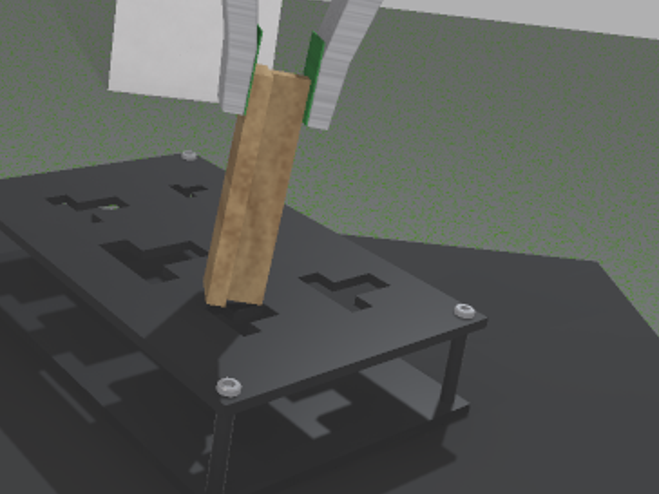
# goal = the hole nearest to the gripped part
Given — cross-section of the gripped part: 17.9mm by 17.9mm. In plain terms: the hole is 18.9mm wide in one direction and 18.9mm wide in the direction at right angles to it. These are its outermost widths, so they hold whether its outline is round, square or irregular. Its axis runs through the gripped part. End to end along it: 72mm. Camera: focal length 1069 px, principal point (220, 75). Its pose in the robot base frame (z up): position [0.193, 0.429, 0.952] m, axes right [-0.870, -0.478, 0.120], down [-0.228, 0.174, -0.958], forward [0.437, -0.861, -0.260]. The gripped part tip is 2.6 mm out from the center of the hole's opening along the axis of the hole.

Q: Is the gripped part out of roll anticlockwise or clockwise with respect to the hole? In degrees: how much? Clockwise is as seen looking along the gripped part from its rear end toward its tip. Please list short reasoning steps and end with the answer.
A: Across its tip, its midline runs from (204, 292) to (260, 301)
Matched to the hole, that would run from (210, 299) to (254, 293)
So it's rolled about 35° clockwise
Final answer: clockwise, 35°
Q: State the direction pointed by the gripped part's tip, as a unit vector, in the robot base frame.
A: [0.03, 0.10, -0.99]
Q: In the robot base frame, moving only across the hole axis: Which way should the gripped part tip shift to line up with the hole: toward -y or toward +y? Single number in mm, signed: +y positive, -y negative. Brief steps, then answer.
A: Move to the right ≈ 5.5 mm, along [-0.91, -0.41, 0.00]
Move further from the camera ≈ -5.7 mm, along [0.41, -0.91, 0.00]
y: 5.5 × -0.41 + -5.7 × -0.91 = 2.9 mm
Final answer: 2.9
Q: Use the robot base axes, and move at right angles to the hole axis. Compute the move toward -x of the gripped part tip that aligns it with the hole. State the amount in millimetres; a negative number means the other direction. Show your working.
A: Move to the right ≈ 5.5 mm, along [-0.91, -0.41, 0.00]
Move further from the camera ≈ -5.7 mm, along [0.41, -0.91, 0.00]
x: 5.5 × -0.91 + -5.7 × 0.41 = -7.3 mm
Final answer: 7.3
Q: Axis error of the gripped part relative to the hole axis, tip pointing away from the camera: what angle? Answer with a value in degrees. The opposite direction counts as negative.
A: -5
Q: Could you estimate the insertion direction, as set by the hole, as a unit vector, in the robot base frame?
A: [0.00, 0.00, -1.00]
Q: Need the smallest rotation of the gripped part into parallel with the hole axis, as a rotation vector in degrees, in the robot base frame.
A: [-6, 2, 0]
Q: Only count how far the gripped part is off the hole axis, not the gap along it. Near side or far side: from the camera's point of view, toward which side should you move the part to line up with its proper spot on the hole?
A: Near side
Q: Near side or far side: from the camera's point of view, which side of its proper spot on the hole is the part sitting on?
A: Far side
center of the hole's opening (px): (248, 315)
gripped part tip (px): (232, 296)
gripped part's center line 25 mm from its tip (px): (248, 221)
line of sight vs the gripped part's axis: 68°
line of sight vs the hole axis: 63°
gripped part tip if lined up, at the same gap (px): (249, 307)
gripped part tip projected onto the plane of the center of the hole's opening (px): (231, 304)
